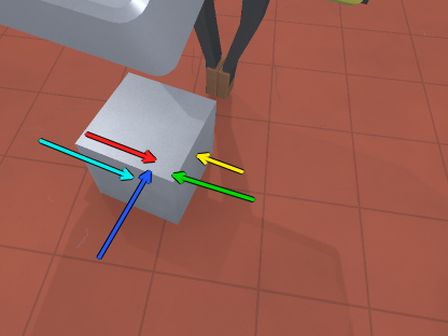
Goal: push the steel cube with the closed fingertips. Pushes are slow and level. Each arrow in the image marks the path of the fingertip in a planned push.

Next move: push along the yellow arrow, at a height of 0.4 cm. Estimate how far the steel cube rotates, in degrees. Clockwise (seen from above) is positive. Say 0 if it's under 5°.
-20
